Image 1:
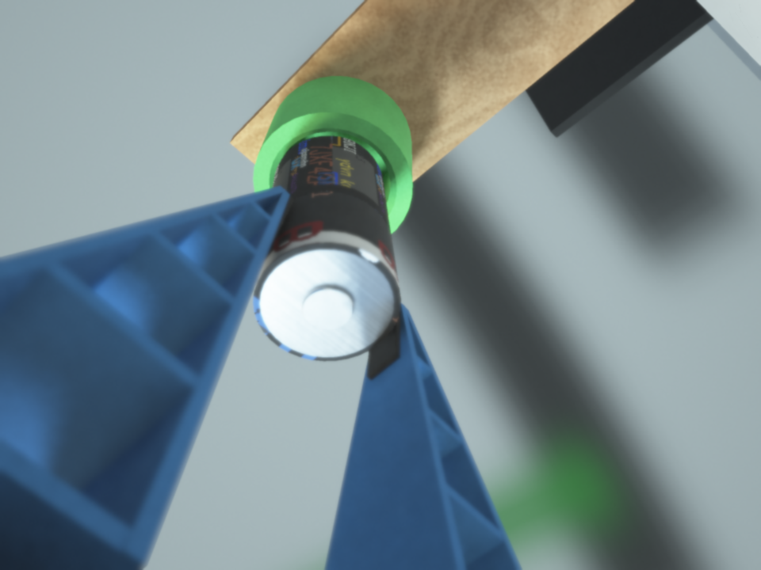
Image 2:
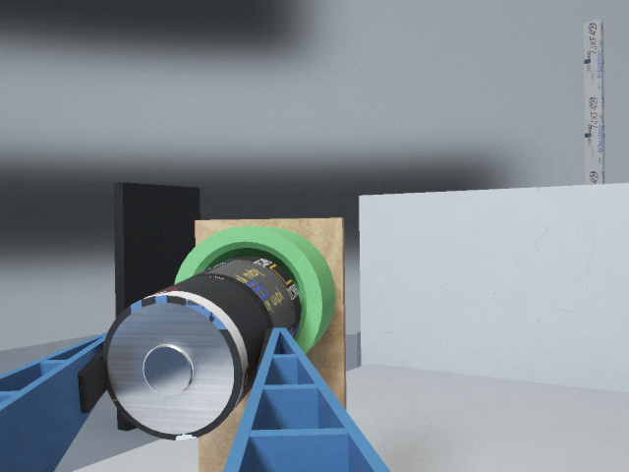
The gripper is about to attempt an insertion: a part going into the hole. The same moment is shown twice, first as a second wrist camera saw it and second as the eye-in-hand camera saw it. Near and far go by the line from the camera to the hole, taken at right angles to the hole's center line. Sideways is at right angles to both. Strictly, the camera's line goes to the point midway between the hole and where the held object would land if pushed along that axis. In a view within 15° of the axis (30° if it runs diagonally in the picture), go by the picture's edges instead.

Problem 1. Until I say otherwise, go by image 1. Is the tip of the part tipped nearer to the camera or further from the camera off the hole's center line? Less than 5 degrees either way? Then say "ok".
ok

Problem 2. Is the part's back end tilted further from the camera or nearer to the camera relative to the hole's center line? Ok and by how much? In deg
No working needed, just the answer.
nearer, 3.9 degrees

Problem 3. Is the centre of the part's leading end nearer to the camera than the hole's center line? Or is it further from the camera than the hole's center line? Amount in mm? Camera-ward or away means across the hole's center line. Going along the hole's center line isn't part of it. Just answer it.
nearer, 2.0 mm

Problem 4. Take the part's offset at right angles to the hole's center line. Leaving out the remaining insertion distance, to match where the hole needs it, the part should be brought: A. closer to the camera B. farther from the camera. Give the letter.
B

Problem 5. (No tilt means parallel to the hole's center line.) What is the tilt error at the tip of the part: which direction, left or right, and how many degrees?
Left, 4.6°

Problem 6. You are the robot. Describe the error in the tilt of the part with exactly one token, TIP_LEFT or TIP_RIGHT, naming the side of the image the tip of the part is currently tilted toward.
TIP_LEFT
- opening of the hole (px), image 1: (332, 188)
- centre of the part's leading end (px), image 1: (329, 187)
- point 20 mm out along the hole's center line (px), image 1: (326, 222)
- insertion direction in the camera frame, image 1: [0.03, -0.61, 0.79]
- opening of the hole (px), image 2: (245, 303)
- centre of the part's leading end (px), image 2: (249, 308)
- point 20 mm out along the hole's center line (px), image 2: (226, 311)
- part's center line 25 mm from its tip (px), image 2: (223, 328)
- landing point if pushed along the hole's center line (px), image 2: (252, 307)
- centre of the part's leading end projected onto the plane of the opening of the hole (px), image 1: (330, 181)

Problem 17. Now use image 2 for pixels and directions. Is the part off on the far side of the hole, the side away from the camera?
No

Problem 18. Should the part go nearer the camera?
No

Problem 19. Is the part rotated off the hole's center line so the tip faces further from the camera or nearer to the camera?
nearer
